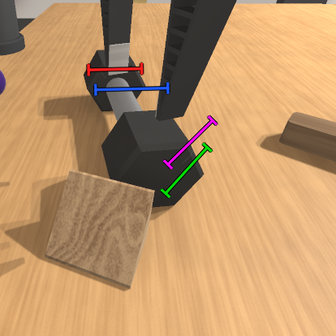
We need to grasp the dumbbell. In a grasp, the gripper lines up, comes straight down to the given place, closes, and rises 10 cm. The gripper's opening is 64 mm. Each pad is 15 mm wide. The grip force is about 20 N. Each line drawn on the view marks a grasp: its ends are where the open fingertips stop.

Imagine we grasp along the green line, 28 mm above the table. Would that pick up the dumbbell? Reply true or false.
false
